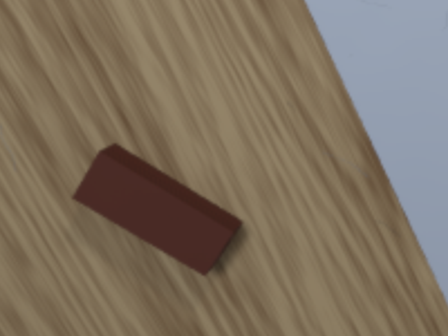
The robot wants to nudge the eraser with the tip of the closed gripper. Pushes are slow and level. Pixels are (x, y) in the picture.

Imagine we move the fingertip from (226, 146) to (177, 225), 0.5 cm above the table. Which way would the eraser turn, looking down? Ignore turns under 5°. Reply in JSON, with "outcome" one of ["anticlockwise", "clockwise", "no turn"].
{"outcome": "clockwise"}
